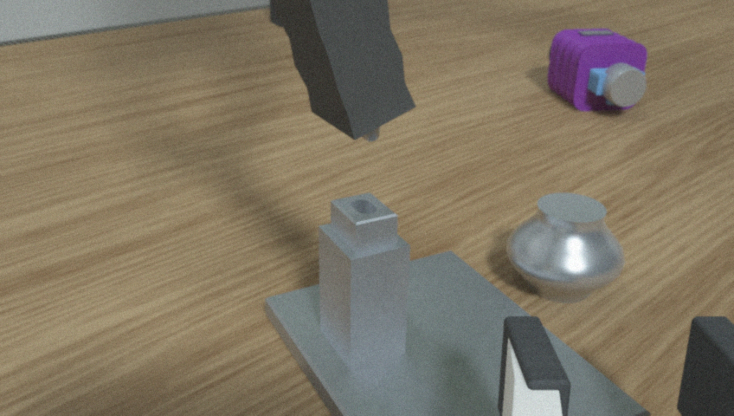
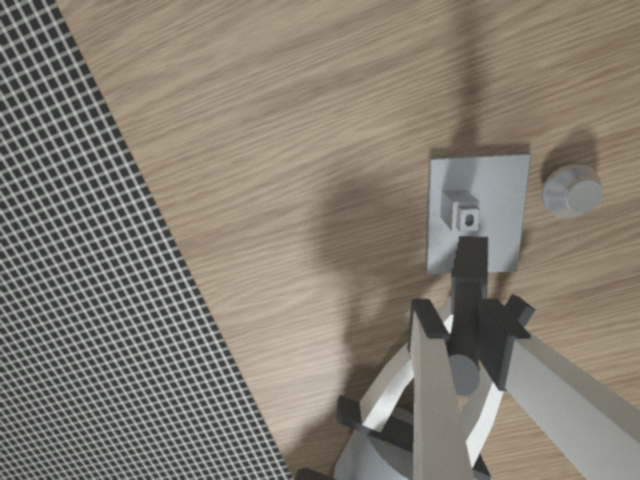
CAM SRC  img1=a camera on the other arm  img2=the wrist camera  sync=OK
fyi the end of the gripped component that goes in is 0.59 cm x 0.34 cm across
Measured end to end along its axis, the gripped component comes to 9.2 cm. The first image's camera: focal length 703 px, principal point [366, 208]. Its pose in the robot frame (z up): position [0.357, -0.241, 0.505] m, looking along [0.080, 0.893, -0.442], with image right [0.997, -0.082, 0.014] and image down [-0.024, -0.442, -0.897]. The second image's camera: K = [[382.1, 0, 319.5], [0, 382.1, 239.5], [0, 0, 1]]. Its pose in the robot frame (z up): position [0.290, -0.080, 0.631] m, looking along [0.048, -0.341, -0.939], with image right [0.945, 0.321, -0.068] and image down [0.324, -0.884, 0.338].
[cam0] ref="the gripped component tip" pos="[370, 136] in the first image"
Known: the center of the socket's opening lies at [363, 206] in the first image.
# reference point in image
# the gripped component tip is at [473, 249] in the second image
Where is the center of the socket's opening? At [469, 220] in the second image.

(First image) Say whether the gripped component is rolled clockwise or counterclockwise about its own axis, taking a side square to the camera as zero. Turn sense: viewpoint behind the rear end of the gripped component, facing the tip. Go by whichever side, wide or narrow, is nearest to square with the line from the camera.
Counterclockwise
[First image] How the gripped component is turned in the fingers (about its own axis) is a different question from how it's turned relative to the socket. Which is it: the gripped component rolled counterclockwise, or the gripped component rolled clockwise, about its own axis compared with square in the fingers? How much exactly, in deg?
Counterclockwise, 6°
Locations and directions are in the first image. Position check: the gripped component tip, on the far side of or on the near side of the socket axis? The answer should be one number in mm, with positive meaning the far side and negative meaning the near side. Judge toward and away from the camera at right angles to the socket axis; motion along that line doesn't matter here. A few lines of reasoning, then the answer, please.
The first image: tip at [370, 136], socket at [363, 206]
The second image: tip at [473, 249], socket at [469, 220]
Let g be the gap along the axis, d the offset away from the first image's camera, and s the offset to the right in the first image
s ≈ 1.1 mm
In the first image it looks 12.6 mm out along the axis: 0.9 g + 0.44 d = 12.6
In the second image it looks 8.1 mm across the axis (down is positive): -0.95 d - 0.31 s = 8.1
Solving: g = 18.3 mm, d = -8.9 mm
So: -8.9
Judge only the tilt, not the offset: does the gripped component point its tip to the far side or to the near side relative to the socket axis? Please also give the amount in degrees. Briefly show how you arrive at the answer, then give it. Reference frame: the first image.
If it were straight, the gripped component would be seen about 70° from end-on
It's seen about 62° from end-on
Its rear end leans 70 - 62 = 8° to the near side, so its tip points to the far side
So: Far side, 8°
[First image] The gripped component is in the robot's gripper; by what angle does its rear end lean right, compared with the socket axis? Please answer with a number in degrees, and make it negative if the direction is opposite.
-16
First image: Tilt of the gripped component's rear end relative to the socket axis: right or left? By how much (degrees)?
Left, 16°
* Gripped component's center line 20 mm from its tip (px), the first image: [338, 34]
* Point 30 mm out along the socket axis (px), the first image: [365, 60]
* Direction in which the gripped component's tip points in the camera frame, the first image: [0.27, 0.79, 0.55]
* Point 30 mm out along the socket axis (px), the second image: [490, 240]
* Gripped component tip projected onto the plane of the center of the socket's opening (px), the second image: [462, 236]
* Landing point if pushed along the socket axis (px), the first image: [368, 227]
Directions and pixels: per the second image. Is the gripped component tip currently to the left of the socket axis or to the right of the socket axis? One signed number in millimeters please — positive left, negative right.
2.6
